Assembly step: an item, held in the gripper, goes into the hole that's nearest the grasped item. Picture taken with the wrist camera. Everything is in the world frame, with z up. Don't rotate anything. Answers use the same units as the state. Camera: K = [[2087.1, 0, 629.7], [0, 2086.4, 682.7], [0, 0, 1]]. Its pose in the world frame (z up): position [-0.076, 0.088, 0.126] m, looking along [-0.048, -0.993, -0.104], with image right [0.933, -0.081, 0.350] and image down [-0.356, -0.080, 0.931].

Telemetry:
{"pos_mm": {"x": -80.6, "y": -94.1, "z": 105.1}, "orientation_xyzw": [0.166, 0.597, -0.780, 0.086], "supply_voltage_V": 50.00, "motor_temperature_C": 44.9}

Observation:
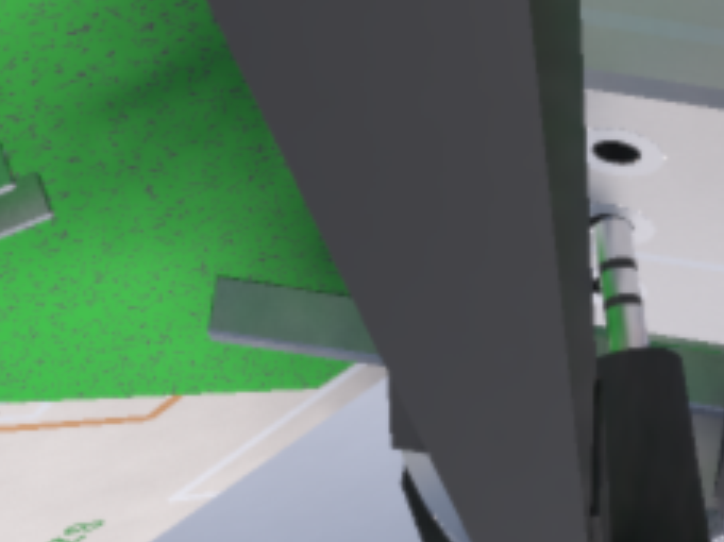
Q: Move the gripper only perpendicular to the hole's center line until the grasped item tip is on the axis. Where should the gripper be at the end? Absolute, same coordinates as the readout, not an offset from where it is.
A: {"x": -80.8, "y": -95.3, "z": 105.2}
